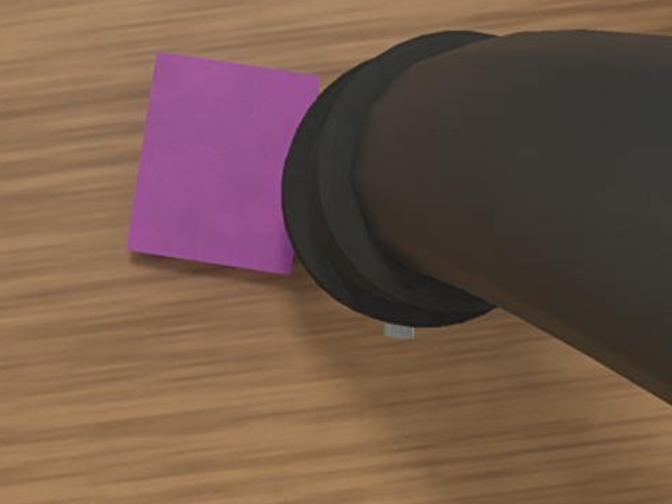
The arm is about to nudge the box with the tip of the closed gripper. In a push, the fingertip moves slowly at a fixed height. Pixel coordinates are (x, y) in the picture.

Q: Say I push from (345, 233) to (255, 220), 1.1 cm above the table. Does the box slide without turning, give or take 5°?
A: No.
